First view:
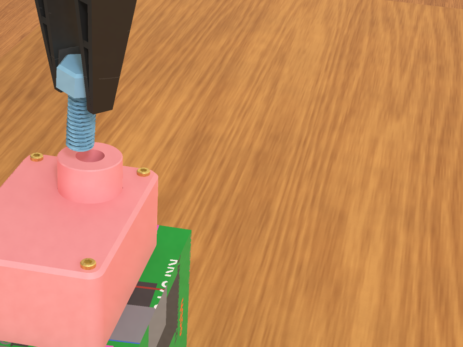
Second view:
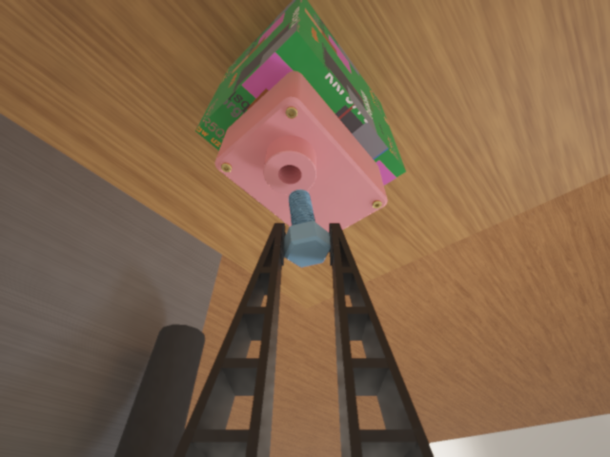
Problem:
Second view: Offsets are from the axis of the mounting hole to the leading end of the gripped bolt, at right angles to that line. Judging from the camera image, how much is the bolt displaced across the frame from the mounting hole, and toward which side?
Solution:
4.6 mm toward the right
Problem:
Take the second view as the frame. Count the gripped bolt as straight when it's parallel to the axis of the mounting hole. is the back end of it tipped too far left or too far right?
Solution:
right
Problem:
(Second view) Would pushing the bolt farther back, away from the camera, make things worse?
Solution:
Yes
